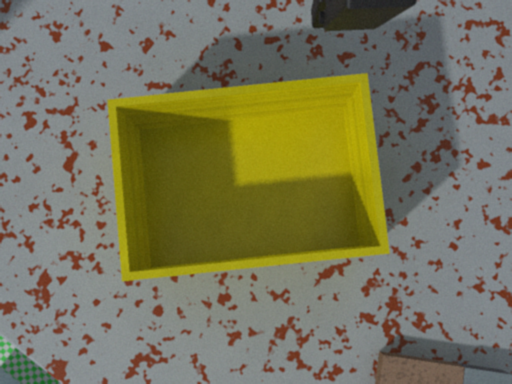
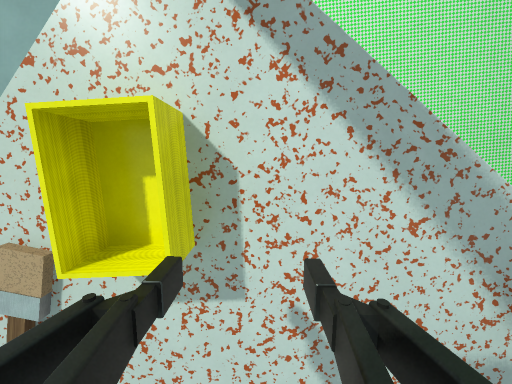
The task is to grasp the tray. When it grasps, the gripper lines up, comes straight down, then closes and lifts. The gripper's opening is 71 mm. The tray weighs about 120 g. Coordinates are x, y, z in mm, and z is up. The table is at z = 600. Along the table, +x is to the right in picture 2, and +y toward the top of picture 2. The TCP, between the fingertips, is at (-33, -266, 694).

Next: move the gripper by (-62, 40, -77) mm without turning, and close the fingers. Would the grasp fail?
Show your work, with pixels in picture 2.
Open fingertips: (142, 187) and (220, 188)
Their height above the table: 17 mm
Way in: clear.
The fingers overlap it by 43 mm from their tips.
Width at the pads: 4 mm
Once gripped, the pads press on it head-on.
Weight: about 120 g
Center of mass: (130, 186), 43 mm horizontally from the middle of where it's gripped
The pads can hold that.
Answer: No.

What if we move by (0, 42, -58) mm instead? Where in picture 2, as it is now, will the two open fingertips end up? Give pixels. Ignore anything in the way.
(204, 188) and (291, 189)
